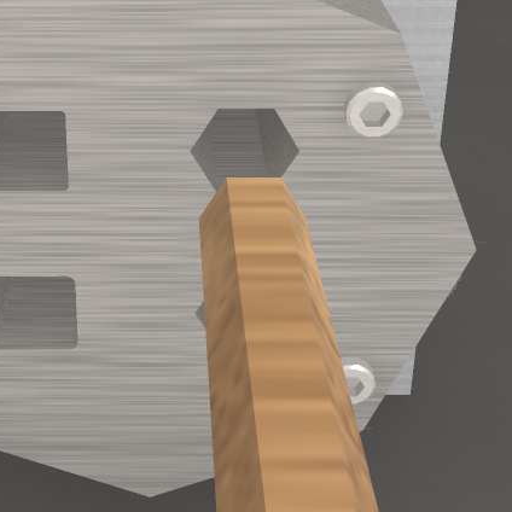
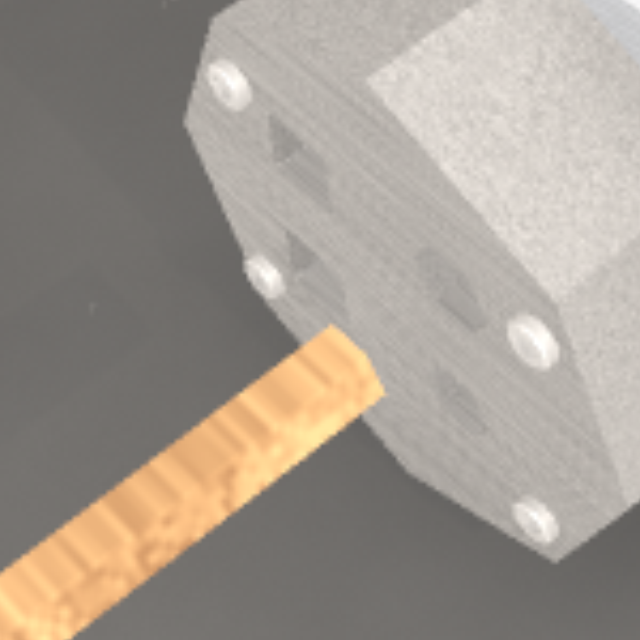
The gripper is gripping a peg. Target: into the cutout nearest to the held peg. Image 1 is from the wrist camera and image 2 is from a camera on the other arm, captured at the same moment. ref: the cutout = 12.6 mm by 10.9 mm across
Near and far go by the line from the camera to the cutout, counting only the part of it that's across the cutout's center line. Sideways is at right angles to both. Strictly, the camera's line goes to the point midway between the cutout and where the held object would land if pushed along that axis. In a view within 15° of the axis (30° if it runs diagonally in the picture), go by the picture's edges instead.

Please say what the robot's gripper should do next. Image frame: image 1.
It's lined up and straight, so slide it straight in.
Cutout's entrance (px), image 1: (244, 151)
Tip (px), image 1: (252, 218)
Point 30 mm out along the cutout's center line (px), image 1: (270, 317)
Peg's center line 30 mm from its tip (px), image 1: (285, 435)
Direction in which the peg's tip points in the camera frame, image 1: [0.00, -0.37, 0.93]
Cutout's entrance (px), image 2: (449, 290)
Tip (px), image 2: (351, 364)
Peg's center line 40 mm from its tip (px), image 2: (59, 587)
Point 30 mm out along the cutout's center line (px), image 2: (240, 452)
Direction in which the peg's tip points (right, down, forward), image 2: [0.72, -0.53, 0.46]
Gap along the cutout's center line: 14 mm
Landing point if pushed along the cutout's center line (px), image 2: (447, 289)
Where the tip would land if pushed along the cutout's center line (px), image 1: (242, 151)
